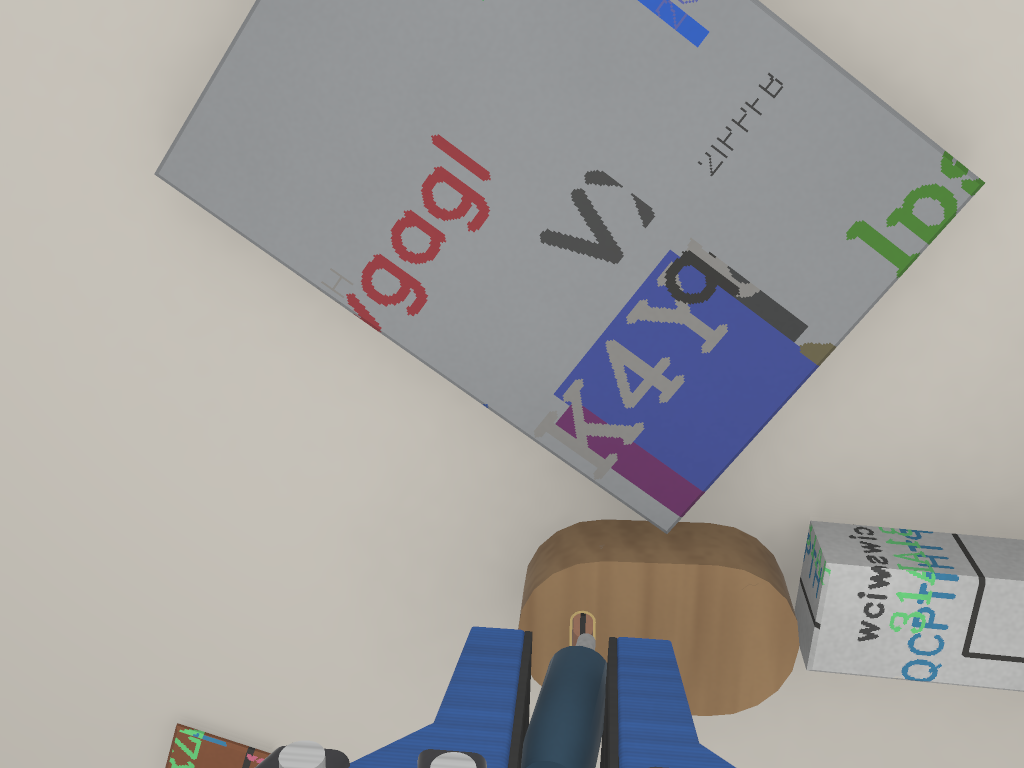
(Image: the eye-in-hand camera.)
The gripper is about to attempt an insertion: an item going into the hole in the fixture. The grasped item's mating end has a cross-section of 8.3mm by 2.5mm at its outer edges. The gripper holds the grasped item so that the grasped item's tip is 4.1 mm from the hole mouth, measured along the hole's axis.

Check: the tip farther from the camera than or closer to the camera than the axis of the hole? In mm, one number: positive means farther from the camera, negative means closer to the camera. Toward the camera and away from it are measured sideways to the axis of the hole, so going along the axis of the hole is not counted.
+1
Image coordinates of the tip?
[585, 660]
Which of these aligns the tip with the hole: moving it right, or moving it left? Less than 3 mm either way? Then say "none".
none
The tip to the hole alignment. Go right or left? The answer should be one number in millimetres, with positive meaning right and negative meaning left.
-1
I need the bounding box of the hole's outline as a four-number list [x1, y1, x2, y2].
[571, 613, 593, 665]
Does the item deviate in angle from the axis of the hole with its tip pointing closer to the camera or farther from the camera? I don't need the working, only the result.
Farther
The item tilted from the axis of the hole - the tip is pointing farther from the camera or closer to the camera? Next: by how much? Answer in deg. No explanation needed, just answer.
7 degrees farther
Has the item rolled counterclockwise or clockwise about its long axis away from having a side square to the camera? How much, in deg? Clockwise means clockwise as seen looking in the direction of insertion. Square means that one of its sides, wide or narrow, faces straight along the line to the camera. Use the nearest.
10 degrees counterclockwise
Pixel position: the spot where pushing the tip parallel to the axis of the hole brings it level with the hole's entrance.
[585, 643]
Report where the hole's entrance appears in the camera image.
[582, 639]
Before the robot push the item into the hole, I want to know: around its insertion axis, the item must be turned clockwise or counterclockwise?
Counterclockwise
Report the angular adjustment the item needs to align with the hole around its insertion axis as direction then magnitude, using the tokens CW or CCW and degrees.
CCW 2
